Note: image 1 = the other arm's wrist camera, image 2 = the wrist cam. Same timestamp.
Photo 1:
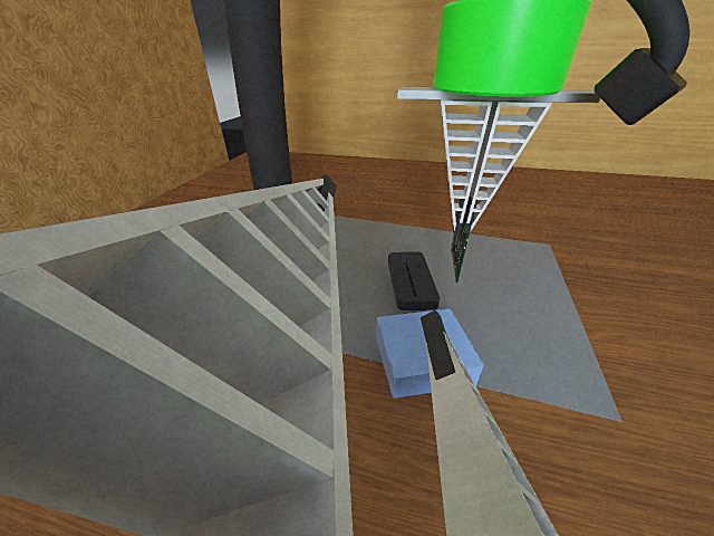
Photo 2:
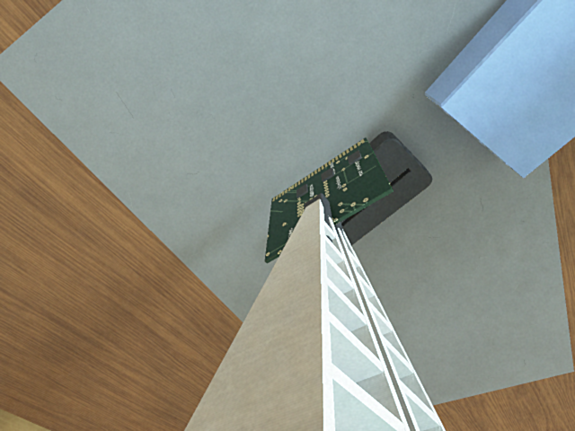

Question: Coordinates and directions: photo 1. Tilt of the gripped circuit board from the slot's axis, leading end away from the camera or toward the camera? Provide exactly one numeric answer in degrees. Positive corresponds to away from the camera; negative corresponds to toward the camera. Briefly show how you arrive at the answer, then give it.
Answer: If it were straight, the gripped circuit board would be seen about 57° from end-on
It's seen about 57° from end-on
Its back end leans 57 - 57 = 0°
So: 0

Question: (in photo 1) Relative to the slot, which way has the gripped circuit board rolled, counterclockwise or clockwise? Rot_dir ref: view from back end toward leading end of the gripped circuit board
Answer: Clockwise

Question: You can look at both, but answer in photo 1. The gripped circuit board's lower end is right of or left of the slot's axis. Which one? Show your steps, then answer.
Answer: Leading end at (453, 265), slot at (410, 278)
Gap along the axis ≈ 13.9 mm
Pushed straight in, it lands at (451, 276)
Its miss has a component of 40.1 px right
Scale that way ≈ 1.02 px/mm
Offset = 40.1 / 1.02 = 39.3 mm
So: Right

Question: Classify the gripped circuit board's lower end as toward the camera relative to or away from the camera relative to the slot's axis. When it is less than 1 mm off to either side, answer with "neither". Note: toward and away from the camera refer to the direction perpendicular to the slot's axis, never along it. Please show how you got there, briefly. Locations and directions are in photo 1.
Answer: Photo 1: leading end at (453, 265), slot at (410, 278)
Photo 2: leading end at (316, 170), slot at (369, 202)
Let g be the gap along the axis, d the offset away from photo 1's camera, and s the offset to the right in photo 1
s ≈ 39.2 mm
In photo 1 it looks 18.1 mm out along the axis: 0.8 g + 0.6 d - 0.05 s = 18.1
In photo 2 it looks -18.3 mm across the axis (right is positive): -1.0 d - 0.09 s = -18.3
Solving: g = 14.0 mm, d = 14.8 mm
So: Away
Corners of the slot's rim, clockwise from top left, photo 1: (404, 262), (406, 262), (416, 296), (414, 296)
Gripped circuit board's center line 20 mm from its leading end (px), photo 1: (457, 247)
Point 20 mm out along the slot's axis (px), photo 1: (412, 261)
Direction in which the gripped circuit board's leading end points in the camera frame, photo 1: [0.00, 0.81, 0.58]
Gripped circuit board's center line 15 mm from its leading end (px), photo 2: (318, 185)
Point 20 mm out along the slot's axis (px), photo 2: (376, 222)
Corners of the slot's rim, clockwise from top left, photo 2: (332, 230), (407, 168), (410, 171), (335, 232)
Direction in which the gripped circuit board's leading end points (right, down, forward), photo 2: [0.00, -0.56, 0.83]
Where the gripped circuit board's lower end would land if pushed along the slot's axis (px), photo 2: (315, 159)
